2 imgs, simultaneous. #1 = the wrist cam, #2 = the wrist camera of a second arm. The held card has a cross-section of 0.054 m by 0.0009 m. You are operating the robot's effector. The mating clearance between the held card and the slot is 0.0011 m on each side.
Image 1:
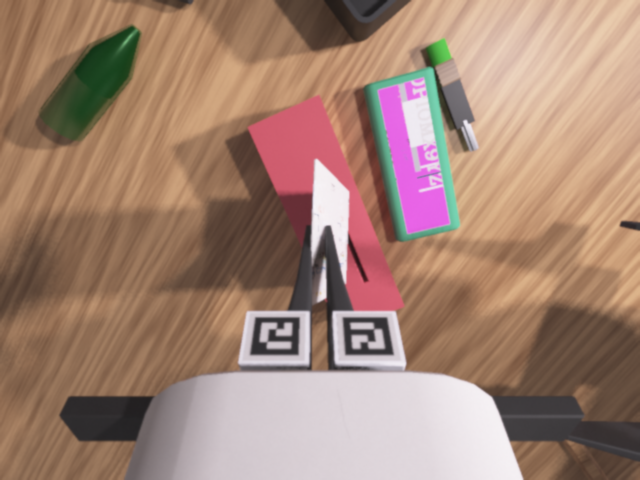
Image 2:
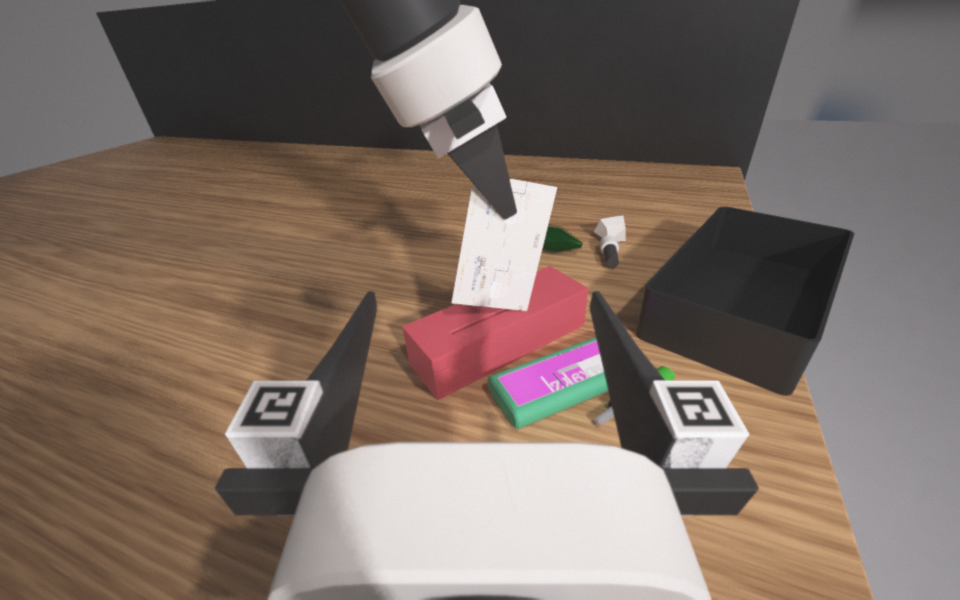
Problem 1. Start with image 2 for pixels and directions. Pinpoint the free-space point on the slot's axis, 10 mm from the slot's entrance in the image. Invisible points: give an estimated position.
(485, 306)

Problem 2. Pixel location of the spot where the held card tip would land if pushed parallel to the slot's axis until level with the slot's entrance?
(490, 315)

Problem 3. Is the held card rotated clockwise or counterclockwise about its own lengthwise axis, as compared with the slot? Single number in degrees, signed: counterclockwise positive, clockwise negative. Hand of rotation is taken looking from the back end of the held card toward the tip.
-23.3

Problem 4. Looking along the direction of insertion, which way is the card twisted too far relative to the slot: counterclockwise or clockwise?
clockwise

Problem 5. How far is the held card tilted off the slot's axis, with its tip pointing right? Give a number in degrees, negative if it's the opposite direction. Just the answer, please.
-13.9

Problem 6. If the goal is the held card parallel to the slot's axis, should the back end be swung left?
Yes

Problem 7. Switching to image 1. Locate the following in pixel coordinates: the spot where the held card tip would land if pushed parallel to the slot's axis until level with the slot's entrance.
(346, 235)

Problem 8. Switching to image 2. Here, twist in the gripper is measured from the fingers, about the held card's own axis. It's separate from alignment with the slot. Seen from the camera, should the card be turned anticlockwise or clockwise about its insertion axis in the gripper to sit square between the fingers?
Anticlockwise

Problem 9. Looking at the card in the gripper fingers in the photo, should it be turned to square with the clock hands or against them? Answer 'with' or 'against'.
against

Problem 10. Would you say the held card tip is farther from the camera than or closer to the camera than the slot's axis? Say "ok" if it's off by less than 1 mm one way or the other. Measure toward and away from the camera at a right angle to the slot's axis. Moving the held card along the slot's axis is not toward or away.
Farther

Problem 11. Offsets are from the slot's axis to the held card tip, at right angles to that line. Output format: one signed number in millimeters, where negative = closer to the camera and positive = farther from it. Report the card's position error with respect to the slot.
2.1

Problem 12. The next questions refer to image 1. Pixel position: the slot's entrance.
(348, 241)

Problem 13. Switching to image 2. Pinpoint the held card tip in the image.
(489, 307)

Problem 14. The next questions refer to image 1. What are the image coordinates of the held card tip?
(346, 238)

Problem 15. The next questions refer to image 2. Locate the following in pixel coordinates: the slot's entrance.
(486, 317)

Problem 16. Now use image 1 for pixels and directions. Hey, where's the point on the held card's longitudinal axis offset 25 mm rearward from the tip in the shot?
(339, 237)

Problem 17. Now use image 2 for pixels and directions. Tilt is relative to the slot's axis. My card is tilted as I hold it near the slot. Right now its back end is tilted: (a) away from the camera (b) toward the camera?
a

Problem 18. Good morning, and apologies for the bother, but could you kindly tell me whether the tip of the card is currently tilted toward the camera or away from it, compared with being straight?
Toward

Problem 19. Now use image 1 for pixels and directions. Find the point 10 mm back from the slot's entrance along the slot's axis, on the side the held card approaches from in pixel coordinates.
(349, 245)

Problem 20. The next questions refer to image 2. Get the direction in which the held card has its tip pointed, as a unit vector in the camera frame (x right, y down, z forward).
[-0.18, 0.92, 0.36]

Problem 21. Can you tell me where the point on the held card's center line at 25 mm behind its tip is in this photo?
(497, 272)

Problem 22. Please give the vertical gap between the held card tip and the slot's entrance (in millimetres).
7.5

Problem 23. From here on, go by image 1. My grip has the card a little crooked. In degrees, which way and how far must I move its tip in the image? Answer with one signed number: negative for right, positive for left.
10.7°

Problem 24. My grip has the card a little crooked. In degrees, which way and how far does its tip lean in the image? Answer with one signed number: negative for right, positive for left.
-10.7°
